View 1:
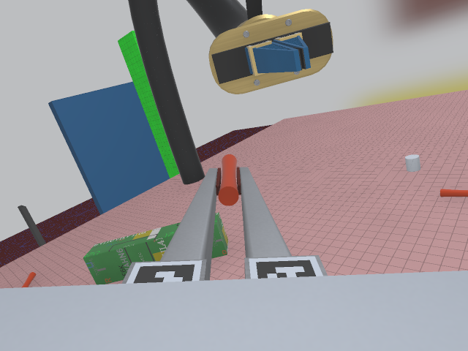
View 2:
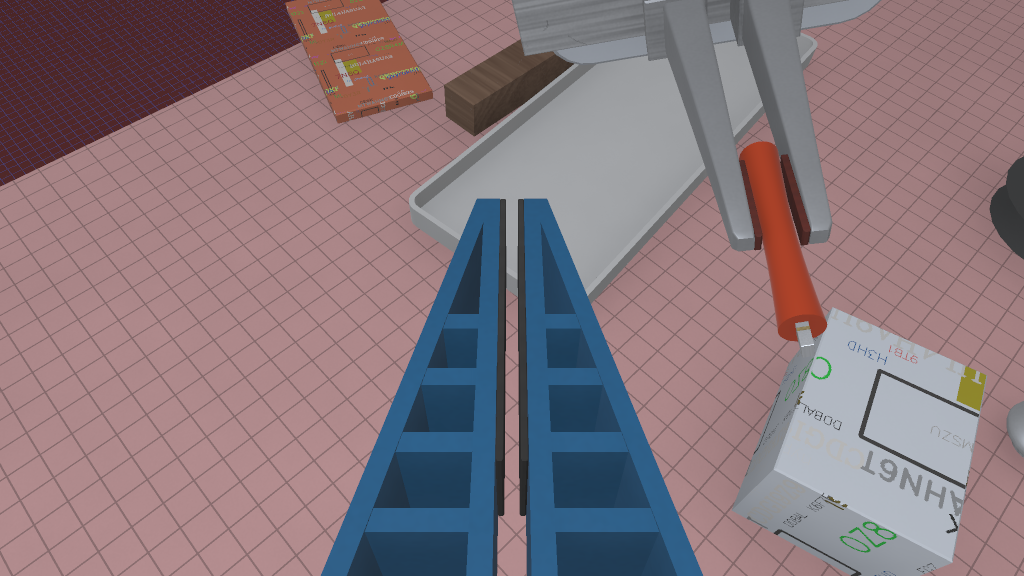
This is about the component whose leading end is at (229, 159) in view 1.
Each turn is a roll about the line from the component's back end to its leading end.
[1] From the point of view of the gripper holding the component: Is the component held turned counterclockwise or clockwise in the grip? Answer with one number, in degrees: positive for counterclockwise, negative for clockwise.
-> -9
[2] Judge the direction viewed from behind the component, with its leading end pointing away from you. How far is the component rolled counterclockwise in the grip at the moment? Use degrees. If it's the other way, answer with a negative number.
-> -9
